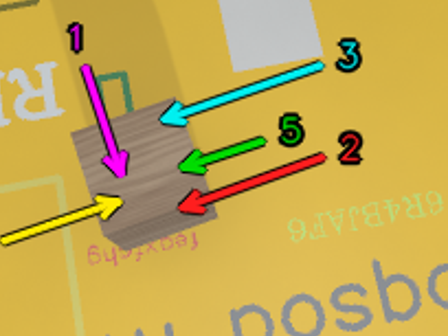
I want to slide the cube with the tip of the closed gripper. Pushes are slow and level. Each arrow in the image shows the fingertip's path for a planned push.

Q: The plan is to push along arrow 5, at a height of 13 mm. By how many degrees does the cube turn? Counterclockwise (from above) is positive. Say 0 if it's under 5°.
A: 0
